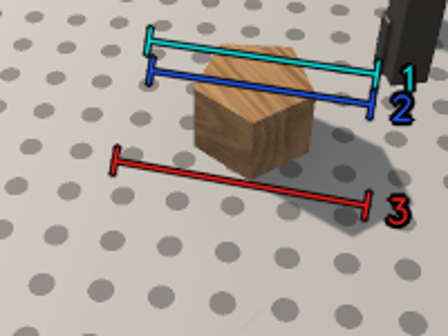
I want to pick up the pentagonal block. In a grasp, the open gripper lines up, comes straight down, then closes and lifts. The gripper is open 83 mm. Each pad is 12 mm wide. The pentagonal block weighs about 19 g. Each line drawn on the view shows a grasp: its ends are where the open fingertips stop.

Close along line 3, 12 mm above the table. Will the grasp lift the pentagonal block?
No
